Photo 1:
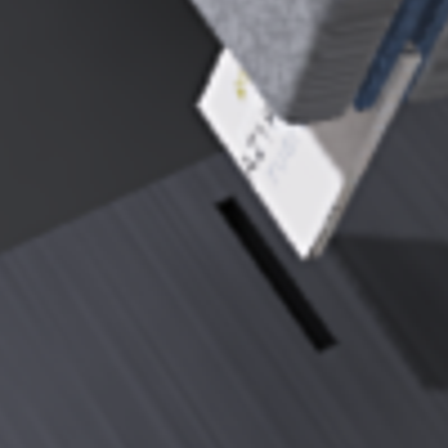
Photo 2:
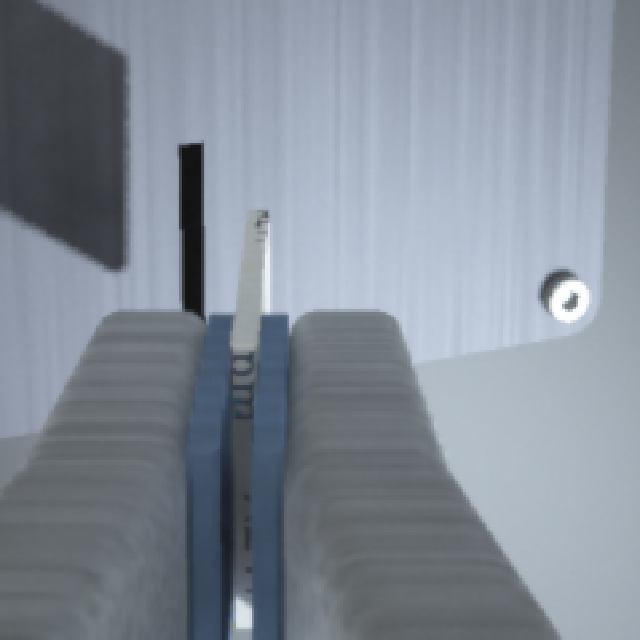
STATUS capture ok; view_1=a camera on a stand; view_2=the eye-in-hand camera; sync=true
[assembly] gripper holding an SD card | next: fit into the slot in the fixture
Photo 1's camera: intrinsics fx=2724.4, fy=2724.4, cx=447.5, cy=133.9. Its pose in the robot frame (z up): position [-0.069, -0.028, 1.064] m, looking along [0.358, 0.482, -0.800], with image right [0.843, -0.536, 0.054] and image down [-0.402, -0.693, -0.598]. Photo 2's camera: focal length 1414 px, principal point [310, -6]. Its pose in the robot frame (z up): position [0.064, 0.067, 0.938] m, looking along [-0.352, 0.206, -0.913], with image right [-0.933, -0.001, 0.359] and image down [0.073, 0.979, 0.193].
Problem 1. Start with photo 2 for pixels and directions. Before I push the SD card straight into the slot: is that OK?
Not yet. Swing the SD card's tail end 21 degrees right, pivoting on its leading end. Move the SD card 0.16 cm left and 0.13 cm up in the image. Then push it straight in.
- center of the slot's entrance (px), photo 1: [275, 273]
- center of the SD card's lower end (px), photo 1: [257, 180]
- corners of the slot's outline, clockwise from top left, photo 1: [213, 204], [233, 194], [338, 343], [318, 354]
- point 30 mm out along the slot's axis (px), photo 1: [276, 120]
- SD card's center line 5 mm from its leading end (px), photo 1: [272, 150]
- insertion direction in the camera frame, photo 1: [-0.05, 0.60, 0.80]
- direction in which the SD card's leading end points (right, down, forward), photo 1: [-0.37, 0.68, 0.63]
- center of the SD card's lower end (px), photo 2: [259, 324]
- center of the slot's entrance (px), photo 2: [192, 249]
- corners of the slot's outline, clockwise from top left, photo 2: [178, 144], [202, 141], [206, 349], [182, 353]
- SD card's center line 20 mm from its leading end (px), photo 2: [251, 417]
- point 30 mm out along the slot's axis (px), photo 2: [284, 365]
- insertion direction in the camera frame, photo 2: [-0.36, -0.19, 0.91]
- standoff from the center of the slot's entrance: 1.84 cm
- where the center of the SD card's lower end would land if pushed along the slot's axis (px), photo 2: [206, 257]
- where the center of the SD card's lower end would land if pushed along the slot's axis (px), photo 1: [258, 271]
